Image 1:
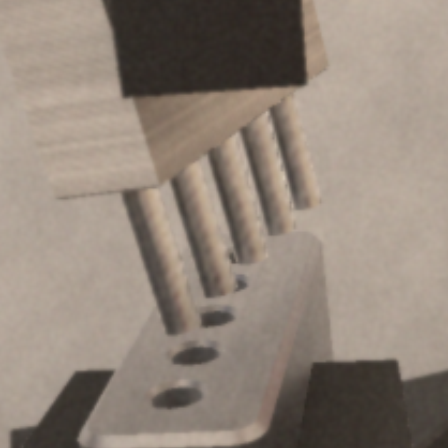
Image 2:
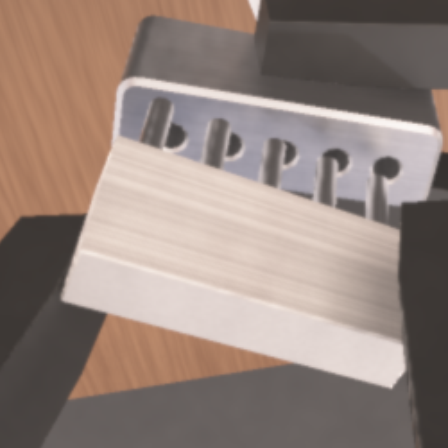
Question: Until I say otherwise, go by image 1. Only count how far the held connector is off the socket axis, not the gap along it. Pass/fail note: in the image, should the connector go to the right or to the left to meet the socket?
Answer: To the left
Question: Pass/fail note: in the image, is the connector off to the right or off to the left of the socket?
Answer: Off to the right
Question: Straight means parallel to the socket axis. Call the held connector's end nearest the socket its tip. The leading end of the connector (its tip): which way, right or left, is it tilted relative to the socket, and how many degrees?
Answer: Right, 8°
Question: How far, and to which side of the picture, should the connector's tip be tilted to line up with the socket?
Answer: 8° to the left
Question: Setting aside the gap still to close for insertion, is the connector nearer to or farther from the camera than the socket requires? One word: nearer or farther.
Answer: farther
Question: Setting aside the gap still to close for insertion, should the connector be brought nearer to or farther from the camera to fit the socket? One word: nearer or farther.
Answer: nearer
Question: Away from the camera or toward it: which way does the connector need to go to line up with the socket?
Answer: toward
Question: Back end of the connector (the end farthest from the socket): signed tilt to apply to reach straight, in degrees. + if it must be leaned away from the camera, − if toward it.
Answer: -4°
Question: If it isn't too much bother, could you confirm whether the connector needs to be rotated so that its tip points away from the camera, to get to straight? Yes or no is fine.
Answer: Yes
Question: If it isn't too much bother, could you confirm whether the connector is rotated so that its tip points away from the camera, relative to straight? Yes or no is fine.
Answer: No
